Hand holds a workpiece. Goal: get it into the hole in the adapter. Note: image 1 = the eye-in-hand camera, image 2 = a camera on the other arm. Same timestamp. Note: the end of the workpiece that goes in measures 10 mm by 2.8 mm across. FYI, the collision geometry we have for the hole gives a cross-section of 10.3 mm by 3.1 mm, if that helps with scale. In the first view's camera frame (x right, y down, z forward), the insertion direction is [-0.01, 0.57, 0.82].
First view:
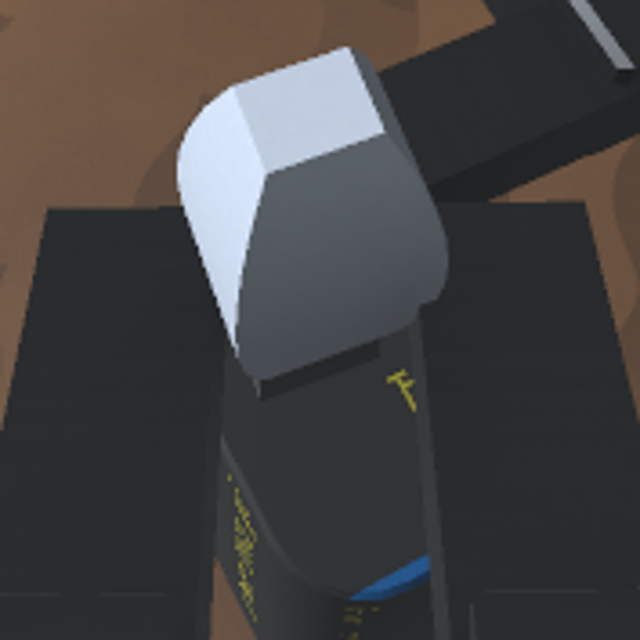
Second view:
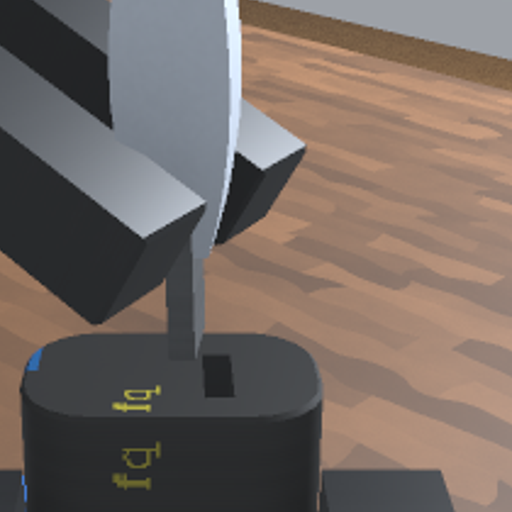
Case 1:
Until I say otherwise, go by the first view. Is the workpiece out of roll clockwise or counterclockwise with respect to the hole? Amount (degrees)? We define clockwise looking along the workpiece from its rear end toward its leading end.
7.7° clockwise
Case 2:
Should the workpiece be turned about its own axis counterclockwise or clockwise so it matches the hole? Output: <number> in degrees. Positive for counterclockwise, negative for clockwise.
7.7
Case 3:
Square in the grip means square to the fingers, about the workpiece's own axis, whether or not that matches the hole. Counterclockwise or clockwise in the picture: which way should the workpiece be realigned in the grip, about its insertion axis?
clockwise
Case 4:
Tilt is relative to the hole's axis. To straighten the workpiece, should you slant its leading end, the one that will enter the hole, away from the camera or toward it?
toward
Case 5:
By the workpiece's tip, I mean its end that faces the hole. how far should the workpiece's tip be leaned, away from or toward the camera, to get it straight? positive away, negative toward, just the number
-3.1°
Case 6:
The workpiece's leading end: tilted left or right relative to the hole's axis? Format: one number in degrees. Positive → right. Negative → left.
1.6
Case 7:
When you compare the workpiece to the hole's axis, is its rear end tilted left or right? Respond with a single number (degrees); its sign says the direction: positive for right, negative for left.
-1.6
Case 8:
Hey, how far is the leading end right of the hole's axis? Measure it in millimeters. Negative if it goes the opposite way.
0
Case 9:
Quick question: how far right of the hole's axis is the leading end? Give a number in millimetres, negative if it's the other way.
0
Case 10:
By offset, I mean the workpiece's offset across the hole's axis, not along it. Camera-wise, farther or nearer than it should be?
Nearer
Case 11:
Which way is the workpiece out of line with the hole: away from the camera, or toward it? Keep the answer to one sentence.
It is out of line toward the camera.
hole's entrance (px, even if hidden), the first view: (321, 327)
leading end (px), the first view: (314, 364)
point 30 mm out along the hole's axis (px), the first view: (333, 167)
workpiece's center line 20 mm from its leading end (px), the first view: (312, 279)
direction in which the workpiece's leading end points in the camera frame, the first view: [0.02, 0.52, 0.85]
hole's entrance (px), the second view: (217, 375)
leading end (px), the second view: (187, 343)
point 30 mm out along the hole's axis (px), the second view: (220, 100)
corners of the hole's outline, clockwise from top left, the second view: (202, 354), (230, 354), (234, 397), (204, 398)
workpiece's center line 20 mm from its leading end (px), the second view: (181, 162)
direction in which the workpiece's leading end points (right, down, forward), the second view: [0.04, 0.95, 0.30]
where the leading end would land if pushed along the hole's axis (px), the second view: (187, 365)
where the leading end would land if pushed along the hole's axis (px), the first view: (313, 375)
